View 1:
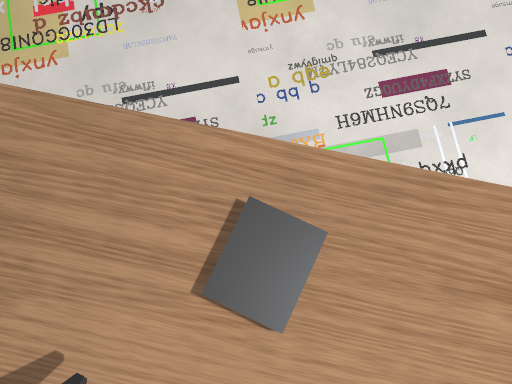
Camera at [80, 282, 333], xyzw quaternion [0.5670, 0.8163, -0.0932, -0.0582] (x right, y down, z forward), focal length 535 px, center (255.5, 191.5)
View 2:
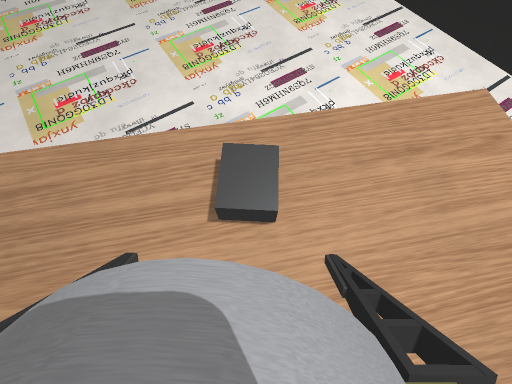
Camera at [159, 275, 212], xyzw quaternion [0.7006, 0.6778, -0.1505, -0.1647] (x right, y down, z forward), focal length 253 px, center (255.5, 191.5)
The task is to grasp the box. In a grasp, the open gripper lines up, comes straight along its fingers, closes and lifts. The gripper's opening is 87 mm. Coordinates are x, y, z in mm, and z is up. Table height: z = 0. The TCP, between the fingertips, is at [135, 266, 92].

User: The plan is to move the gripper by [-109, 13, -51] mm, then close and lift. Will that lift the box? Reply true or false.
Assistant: false

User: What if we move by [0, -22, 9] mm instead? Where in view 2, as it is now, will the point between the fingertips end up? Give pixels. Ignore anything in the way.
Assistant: [178, 255]

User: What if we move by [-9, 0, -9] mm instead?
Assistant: [233, 242]
